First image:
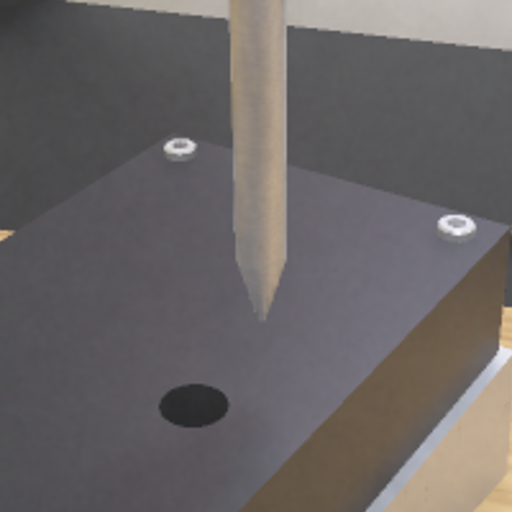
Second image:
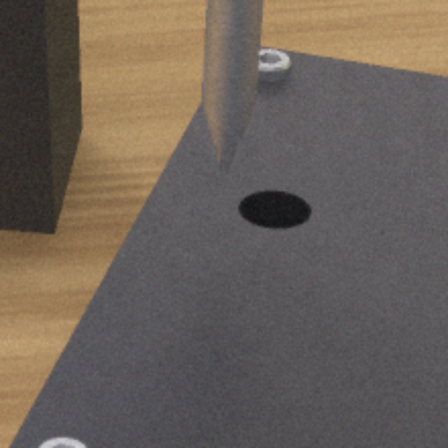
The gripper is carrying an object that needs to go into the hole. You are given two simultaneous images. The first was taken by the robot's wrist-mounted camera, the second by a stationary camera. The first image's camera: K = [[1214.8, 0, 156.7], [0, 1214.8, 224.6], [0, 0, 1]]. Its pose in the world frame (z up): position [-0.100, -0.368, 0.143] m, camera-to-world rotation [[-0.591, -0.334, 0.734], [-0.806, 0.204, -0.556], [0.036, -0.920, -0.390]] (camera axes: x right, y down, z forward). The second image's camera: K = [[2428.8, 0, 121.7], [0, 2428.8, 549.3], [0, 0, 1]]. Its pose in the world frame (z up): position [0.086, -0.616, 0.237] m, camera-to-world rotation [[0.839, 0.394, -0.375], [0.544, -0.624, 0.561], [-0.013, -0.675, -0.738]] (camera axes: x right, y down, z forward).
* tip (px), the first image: [262, 319]
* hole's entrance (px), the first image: [193, 405]
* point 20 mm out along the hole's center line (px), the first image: [186, 249]
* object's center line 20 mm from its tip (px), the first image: [259, 156]
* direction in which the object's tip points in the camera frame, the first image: [0.05, 0.87, 0.50]
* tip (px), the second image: [224, 170]
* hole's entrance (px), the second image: [274, 209]
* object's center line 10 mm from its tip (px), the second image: [230, 81]
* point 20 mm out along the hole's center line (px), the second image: [288, 37]
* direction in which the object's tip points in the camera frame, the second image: [-0.03, 0.77, 0.63]
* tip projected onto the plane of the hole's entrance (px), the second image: [219, 241]
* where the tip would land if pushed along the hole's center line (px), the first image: [262, 380]

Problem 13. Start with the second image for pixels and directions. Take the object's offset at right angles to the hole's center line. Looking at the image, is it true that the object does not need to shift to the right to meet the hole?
No

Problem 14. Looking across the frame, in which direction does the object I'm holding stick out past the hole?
To the left.

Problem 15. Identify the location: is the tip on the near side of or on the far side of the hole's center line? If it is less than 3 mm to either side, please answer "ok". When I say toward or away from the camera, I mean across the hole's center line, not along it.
near side

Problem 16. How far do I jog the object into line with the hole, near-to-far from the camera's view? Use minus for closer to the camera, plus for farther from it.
+6.9 mm

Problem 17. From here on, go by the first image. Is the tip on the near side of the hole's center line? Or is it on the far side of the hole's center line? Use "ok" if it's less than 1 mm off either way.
far side
